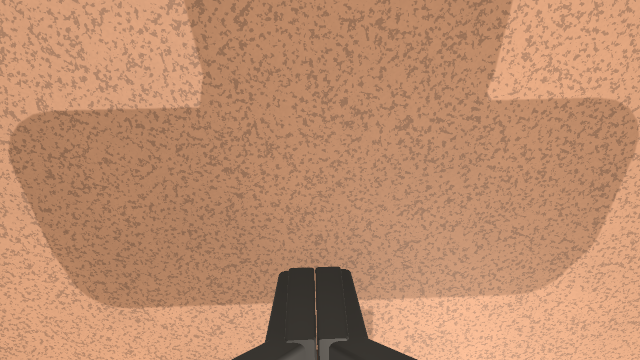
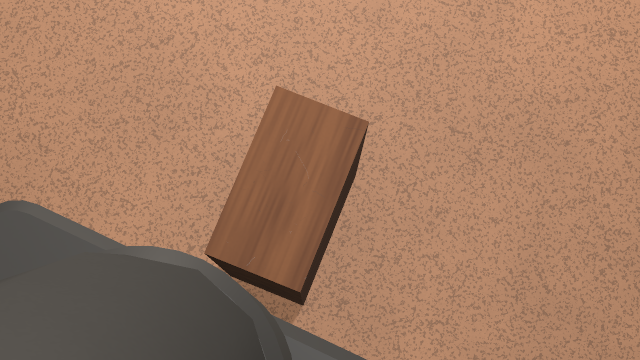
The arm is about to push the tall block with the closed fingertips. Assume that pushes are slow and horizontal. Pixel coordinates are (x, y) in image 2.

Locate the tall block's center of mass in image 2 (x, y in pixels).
[291, 208]
